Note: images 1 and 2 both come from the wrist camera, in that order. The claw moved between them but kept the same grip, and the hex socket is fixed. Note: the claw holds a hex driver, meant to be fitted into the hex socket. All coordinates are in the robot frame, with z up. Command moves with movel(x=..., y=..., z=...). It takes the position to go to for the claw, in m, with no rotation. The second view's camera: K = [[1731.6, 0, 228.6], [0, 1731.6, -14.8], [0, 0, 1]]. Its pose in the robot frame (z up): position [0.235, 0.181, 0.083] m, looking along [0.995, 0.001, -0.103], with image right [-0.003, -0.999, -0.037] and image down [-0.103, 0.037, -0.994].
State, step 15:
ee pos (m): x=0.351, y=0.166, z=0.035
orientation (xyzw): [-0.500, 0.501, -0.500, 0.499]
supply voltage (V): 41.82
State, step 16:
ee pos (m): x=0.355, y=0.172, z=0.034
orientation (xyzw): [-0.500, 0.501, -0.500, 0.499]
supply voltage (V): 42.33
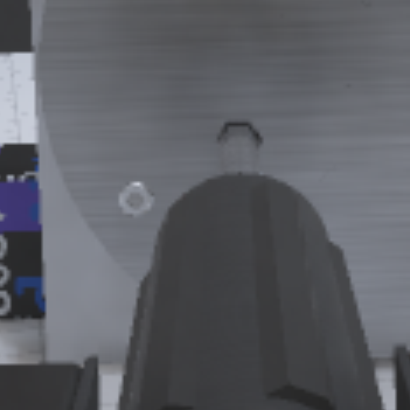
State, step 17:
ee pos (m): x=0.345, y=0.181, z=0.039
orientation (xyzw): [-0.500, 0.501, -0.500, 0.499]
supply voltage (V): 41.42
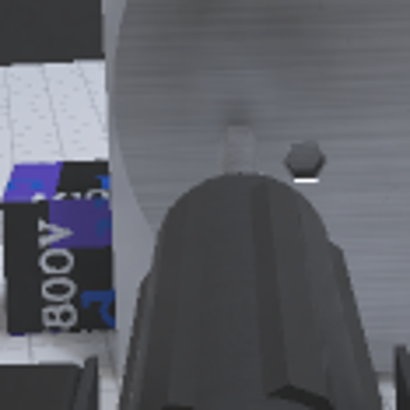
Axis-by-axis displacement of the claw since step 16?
x=-0.010, y=0.009, z=0.005

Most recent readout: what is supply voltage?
41.42 V

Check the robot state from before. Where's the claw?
x=0.345, y=0.181, z=0.039
